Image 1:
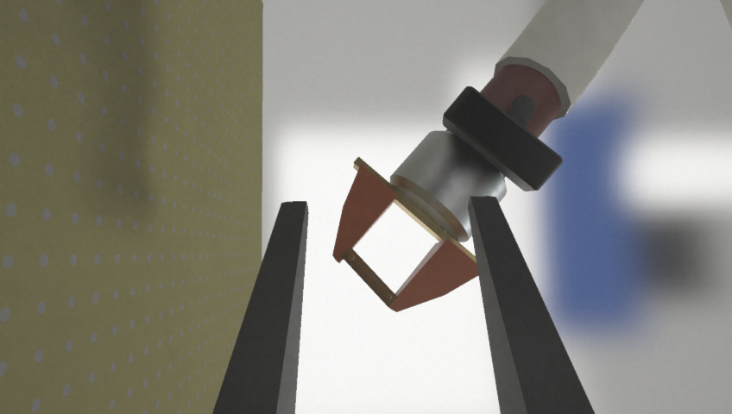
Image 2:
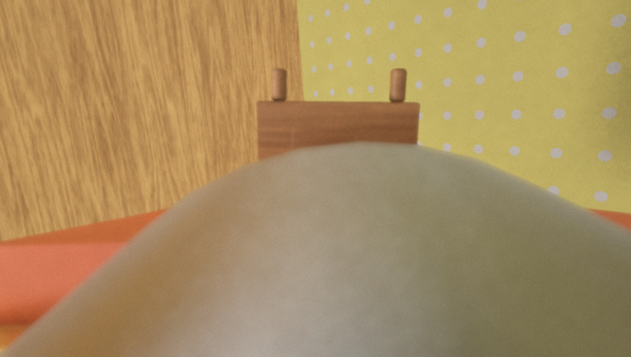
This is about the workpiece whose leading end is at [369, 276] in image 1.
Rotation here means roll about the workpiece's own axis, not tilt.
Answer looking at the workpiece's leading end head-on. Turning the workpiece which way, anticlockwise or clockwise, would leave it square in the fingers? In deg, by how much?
6° anticlockwise
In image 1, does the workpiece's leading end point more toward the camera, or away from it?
toward
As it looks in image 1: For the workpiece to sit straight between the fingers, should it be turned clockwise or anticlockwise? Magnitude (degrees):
6° anticlockwise
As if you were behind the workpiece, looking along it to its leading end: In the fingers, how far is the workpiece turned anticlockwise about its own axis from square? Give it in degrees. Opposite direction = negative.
6
